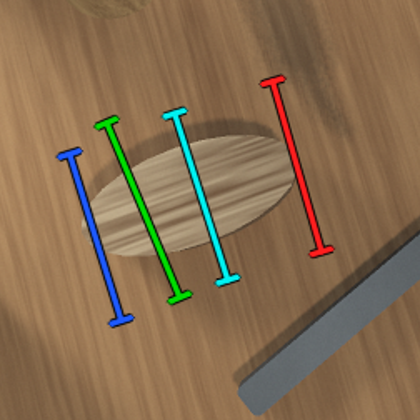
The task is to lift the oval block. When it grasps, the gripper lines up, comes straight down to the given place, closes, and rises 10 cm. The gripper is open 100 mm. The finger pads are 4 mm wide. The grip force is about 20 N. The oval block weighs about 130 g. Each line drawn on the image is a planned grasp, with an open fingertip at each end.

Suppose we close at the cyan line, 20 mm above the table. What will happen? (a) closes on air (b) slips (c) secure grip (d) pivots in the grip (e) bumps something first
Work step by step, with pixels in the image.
Open fingertips: (174, 113) and (227, 280)
Way in: clear.
The fingers overlap it by 23 mm from their tips.
Width at the pads: 53 mm
Once gripped, the pads press on it head-on.
Weight: about 130 g
Center of mass: (195, 197), 4 mm horizontally from the middle of where it's gripped
The pads can hold that.
Answer: c
